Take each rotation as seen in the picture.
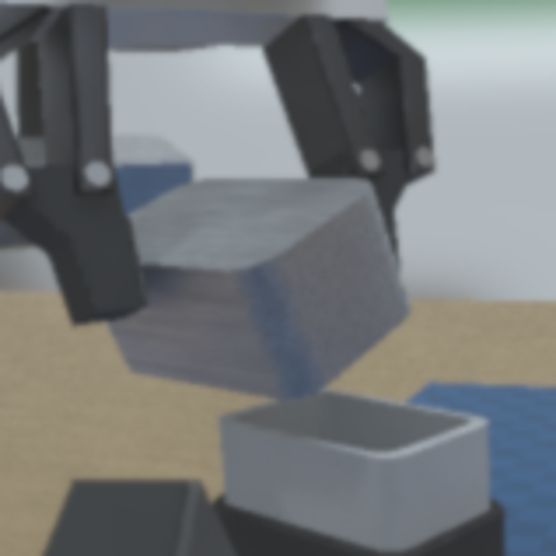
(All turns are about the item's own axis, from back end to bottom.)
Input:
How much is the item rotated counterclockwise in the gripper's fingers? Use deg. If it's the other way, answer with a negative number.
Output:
+16
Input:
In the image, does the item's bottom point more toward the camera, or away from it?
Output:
away
